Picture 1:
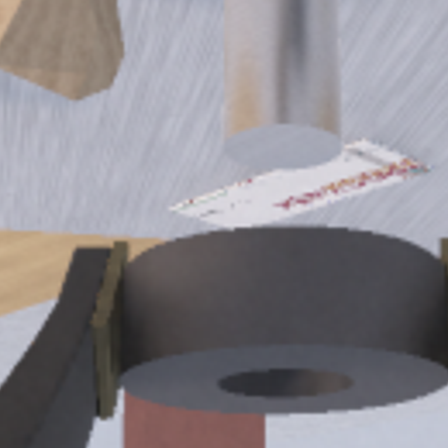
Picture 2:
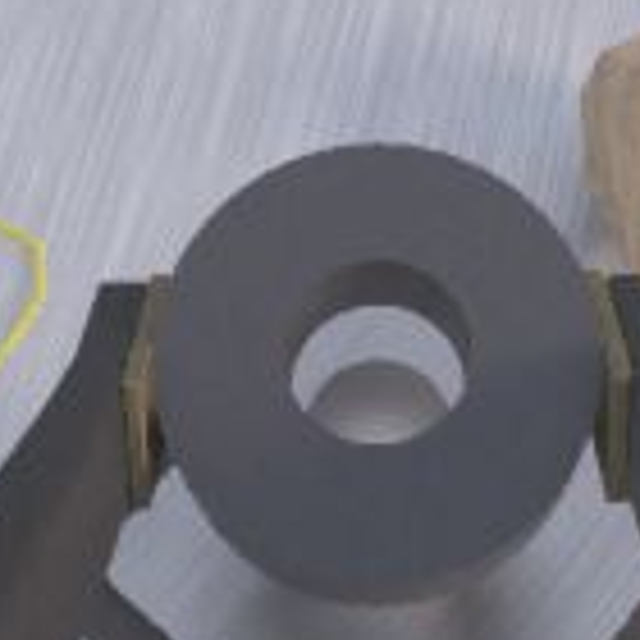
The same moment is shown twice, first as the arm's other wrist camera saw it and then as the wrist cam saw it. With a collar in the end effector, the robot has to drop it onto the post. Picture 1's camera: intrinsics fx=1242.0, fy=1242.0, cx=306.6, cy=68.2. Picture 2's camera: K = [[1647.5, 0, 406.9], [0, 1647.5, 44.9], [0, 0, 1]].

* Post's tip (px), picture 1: (283, 148)
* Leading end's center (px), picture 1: (284, 275)
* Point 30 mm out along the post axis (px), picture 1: (285, 343)
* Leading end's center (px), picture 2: (378, 389)
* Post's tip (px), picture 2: (378, 433)
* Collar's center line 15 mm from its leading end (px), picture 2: (377, 351)
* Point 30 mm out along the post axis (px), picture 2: (377, 365)
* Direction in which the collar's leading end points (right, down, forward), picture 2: [-0.01, 0.45, 0.89]
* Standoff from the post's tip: 2.01 cm
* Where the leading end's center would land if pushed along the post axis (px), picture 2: (378, 433)
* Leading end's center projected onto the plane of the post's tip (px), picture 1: (283, 148)
